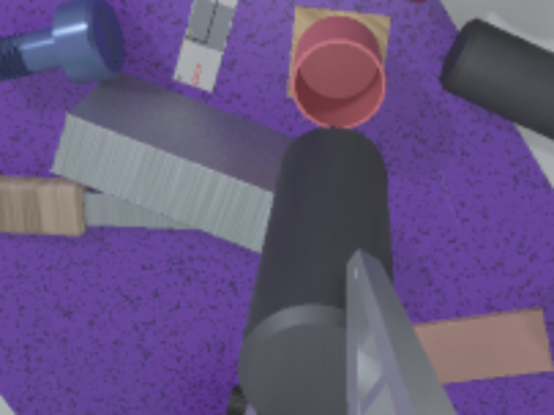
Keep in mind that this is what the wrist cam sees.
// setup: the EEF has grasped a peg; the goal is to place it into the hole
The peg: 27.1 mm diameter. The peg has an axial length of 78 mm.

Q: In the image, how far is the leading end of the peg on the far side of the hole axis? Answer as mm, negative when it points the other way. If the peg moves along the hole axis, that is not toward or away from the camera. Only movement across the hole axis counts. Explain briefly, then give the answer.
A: Tip at (333, 172), hole at (338, 85)
Gap along the axis ≈ 63.0 mm
Pushed straight in, it lands at (333, 91)
Its miss has a component of 6.5 px away from the camera
Scale that way ≈ 2.92 px/mm
Offset = 6.5 / 2.92 = 2.2 mm
Final answer: 2.2
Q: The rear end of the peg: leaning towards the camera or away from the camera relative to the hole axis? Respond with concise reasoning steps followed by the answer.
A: If it were straight, the peg would be seen about 24° from end-on
It's seen about 26° from end-on
Its rear end leans 26 - 24 = 2° away from the camera, so its tip points towards the camera
Final answer: away
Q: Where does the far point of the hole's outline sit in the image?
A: (338, 126)
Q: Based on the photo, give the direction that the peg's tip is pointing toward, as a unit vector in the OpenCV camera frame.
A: [0.10, -0.29, 0.95]
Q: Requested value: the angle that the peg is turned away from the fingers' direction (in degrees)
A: 4 degrees
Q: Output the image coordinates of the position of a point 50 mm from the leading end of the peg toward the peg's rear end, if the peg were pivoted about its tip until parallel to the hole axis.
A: (333, 279)
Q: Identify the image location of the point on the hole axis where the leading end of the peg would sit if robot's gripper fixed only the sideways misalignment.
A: (339, 164)
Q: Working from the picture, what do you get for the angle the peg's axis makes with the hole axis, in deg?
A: 3 degrees
